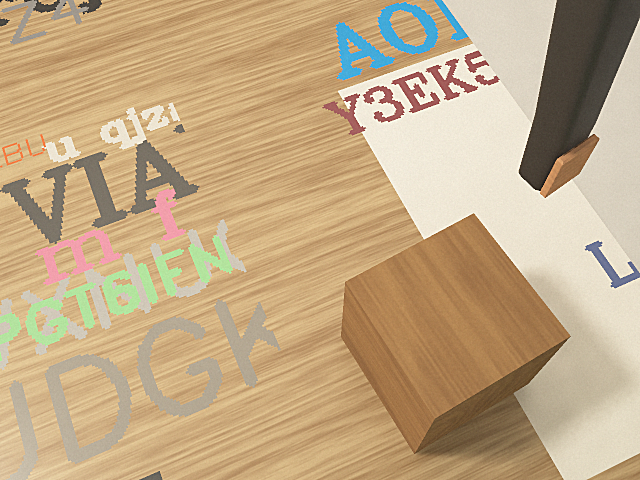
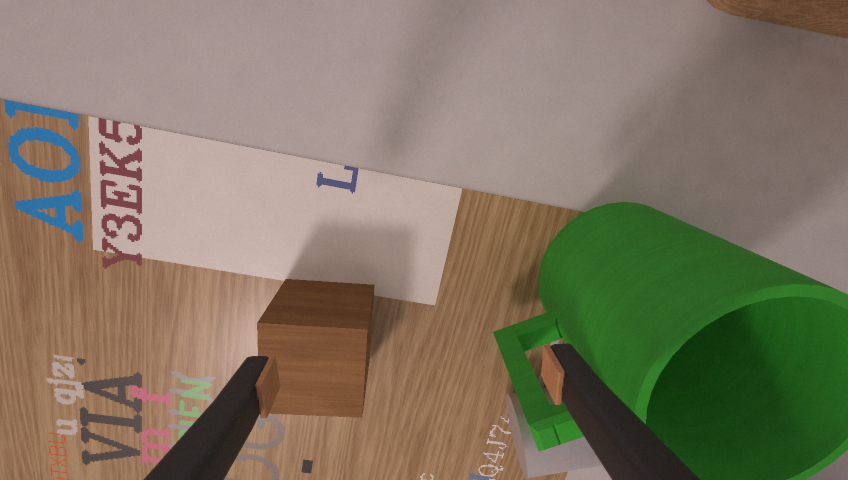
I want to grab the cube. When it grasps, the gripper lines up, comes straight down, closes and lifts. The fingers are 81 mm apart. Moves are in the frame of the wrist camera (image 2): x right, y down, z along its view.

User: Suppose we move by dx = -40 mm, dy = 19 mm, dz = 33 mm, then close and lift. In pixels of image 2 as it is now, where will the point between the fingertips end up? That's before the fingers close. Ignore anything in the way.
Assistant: (309, 390)

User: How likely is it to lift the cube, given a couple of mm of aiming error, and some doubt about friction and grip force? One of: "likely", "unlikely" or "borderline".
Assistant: unlikely

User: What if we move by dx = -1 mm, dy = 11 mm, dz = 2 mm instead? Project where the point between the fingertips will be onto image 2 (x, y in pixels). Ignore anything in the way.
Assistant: (409, 398)

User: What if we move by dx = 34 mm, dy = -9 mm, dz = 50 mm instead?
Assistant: (494, 310)
